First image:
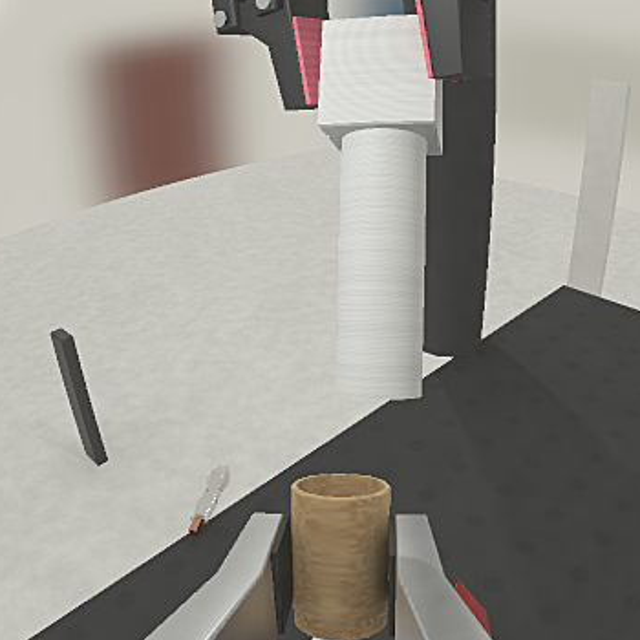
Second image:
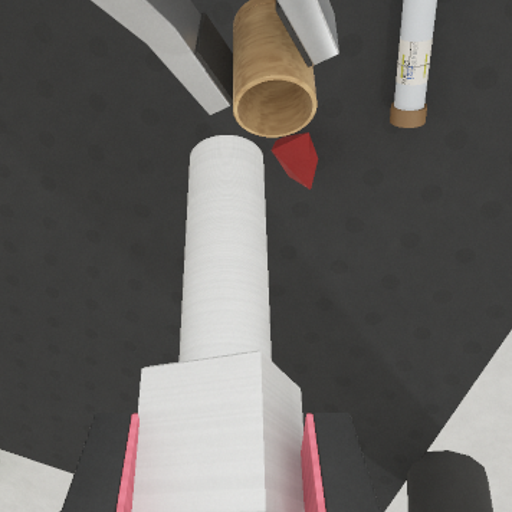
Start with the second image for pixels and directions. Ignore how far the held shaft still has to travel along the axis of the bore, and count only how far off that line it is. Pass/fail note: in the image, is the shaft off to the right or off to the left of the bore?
Off to the left

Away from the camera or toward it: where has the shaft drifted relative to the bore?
Toward it
